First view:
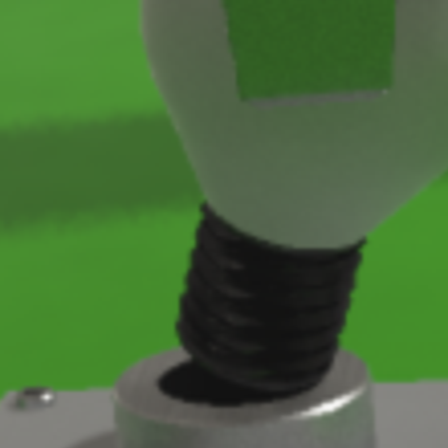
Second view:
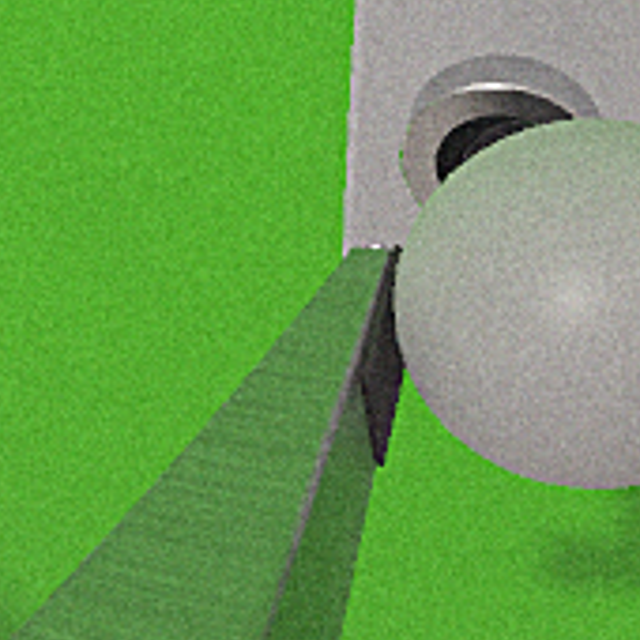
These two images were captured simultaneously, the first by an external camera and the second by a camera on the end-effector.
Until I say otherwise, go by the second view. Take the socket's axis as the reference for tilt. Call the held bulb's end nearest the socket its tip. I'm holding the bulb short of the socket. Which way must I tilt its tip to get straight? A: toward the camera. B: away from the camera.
A
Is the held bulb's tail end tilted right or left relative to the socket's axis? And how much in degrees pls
right, 12 deg
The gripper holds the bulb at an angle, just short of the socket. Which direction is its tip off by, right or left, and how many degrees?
Left, 12 degrees
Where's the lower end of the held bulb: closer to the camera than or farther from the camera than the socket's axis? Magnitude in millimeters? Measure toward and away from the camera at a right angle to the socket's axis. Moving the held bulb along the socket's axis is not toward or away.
closer, 2.0 mm
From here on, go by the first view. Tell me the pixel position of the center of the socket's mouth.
(241, 377)
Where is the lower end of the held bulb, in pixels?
(254, 346)
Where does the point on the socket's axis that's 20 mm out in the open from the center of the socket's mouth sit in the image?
(225, 190)
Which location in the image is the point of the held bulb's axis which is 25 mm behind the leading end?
(305, 133)
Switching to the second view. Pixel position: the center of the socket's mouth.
(501, 168)
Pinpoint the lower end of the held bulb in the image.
(522, 177)
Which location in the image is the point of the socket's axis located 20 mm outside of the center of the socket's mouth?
(487, 261)
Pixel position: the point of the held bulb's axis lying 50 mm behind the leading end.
(629, 355)
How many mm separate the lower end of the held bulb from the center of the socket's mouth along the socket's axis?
4.3 mm
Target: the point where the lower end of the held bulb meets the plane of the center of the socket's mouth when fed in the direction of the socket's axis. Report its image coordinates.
(524, 159)
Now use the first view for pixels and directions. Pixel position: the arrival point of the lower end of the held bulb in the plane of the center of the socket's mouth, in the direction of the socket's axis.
(257, 386)
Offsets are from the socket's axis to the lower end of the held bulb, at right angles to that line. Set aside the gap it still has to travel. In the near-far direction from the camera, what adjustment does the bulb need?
Move it farther from the camera.
